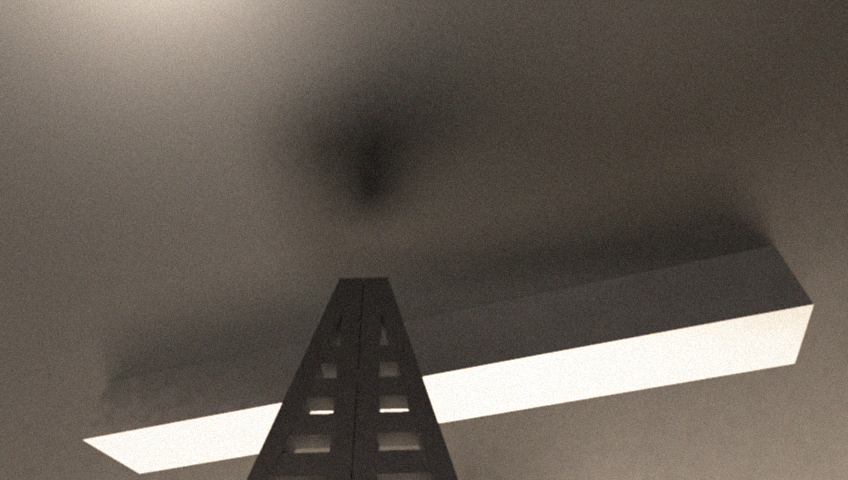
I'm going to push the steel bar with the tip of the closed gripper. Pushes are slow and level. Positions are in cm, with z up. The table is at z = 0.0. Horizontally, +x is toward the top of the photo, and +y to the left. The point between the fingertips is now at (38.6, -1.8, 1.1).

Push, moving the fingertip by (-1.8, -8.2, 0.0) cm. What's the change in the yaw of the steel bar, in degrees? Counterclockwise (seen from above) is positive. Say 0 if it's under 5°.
-8
